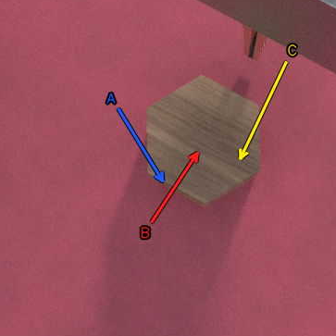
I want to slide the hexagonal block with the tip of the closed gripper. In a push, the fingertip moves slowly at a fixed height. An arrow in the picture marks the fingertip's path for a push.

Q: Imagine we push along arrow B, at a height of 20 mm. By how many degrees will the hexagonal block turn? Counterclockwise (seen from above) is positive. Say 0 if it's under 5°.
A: 0
